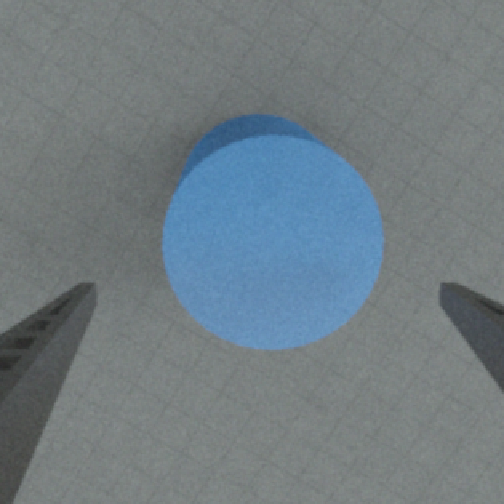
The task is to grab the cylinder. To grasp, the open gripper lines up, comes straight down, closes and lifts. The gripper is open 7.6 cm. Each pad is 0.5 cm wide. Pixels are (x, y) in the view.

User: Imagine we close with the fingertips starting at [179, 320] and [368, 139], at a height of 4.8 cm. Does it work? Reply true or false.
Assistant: true
